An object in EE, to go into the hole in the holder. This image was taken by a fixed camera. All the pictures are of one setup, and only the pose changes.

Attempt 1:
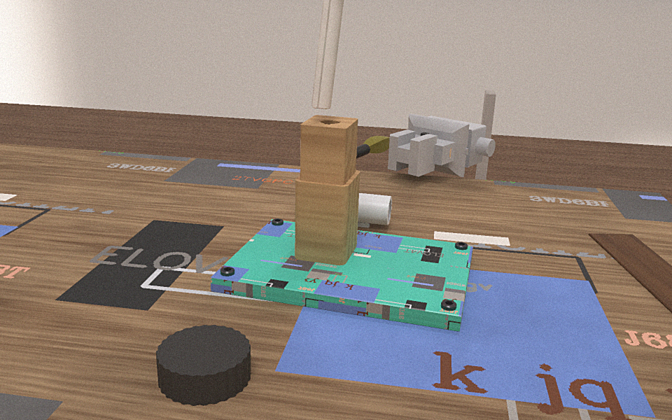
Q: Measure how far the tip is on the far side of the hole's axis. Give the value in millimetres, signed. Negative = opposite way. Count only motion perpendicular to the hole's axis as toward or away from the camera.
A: -0.7
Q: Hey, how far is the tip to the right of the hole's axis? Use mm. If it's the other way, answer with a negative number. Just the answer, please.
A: -4.1
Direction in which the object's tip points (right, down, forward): [-0.12, 0.94, 0.33]
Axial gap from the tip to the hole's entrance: 6.4 mm

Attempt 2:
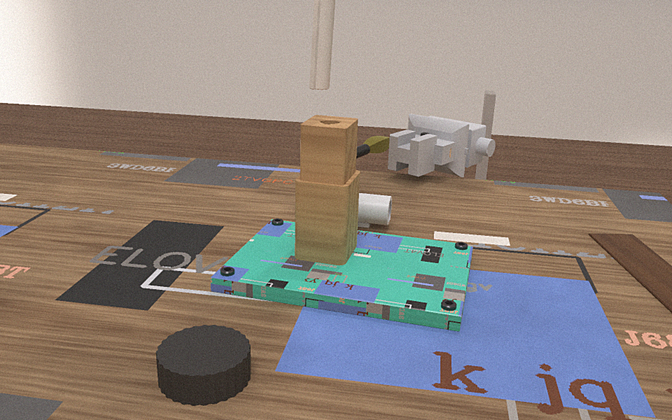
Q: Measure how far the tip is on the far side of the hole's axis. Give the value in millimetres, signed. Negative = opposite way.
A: 7.0
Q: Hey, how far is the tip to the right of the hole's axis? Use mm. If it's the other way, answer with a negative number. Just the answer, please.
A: -4.9
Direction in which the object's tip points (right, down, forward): [-0.07, 0.91, 0.40]
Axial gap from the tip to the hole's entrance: 13.5 mm

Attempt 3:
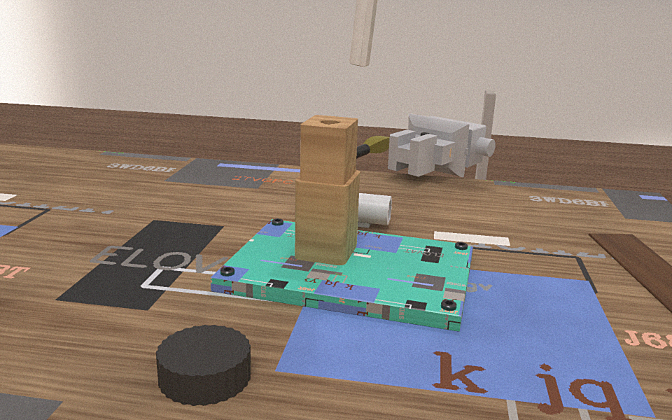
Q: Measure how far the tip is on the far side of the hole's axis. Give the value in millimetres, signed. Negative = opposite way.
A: -1.8
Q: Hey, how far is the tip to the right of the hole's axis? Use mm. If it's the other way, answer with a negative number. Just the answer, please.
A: 11.7
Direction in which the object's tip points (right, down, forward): [-0.11, 0.90, 0.42]
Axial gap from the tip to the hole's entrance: 25.4 mm

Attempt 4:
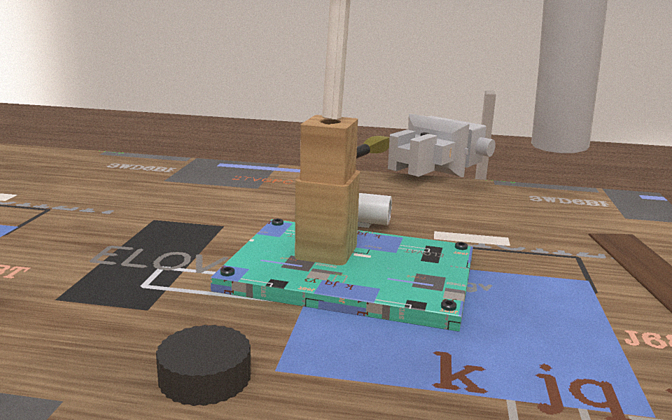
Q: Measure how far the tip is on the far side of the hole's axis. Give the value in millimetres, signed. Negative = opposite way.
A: 1.5
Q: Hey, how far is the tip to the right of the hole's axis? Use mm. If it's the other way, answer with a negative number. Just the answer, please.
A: 0.7
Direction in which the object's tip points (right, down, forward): [-0.07, 0.95, 0.31]
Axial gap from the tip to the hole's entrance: 1.5 mm

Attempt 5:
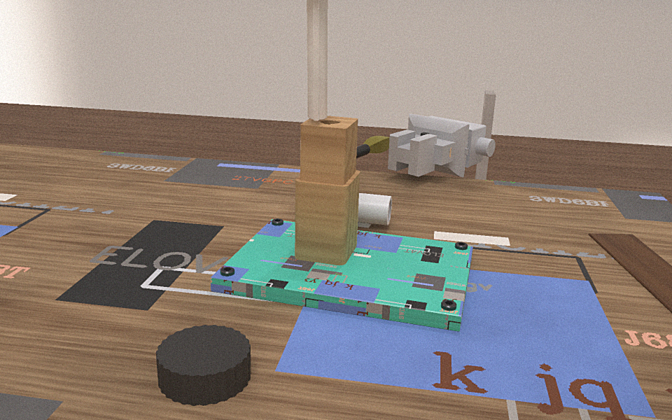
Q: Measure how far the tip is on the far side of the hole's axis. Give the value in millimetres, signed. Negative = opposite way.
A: -1.2
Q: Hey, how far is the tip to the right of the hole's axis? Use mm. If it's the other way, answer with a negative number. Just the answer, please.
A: -5.5
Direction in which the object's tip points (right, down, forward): [-0.01, 0.91, 0.42]
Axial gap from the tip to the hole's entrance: 1.9 mm

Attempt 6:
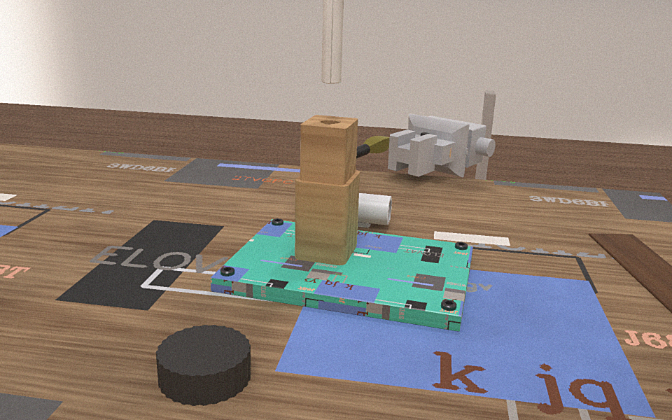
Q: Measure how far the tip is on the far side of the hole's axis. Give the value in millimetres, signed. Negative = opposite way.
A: 0.0
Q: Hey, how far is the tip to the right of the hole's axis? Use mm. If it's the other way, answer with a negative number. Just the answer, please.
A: 0.0
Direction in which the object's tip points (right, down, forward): [-0.03, 0.94, 0.34]
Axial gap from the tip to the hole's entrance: 17.2 mm

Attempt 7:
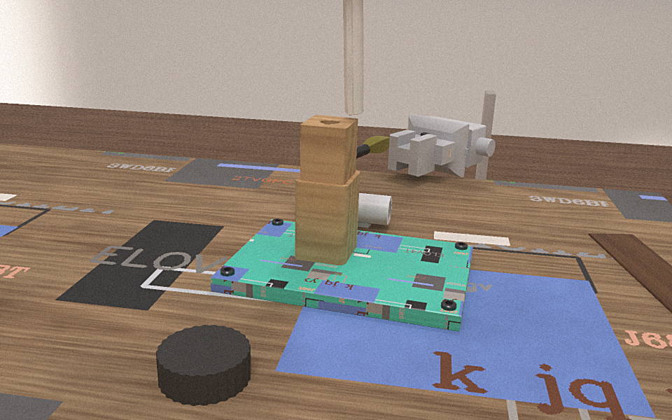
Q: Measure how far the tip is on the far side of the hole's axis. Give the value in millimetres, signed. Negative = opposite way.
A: 7.6
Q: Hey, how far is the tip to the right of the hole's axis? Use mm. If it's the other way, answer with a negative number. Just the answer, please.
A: 10.6
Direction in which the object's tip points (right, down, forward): [0.02, 0.90, 0.44]
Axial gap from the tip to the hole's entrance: 3.1 mm
